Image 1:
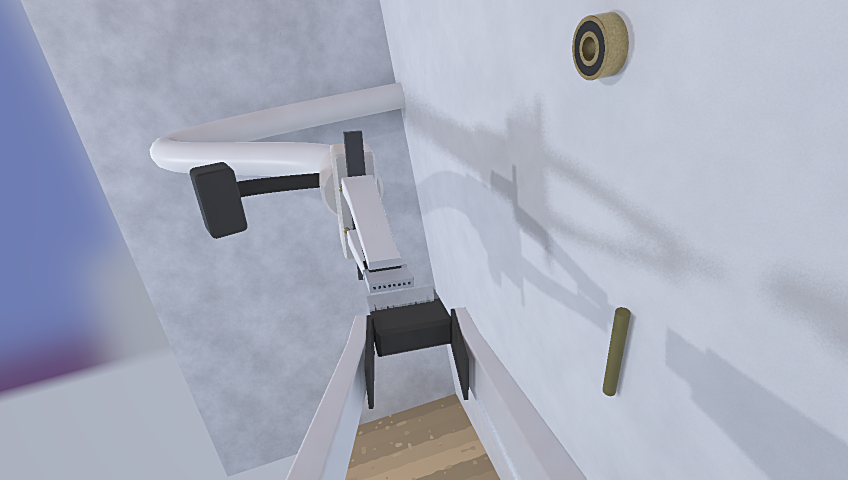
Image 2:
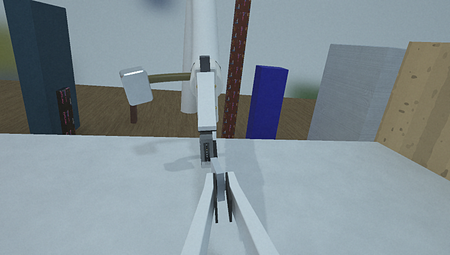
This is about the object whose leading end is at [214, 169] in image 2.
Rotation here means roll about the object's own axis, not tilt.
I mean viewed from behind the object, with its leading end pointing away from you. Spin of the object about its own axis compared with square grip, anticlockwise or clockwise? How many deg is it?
0°
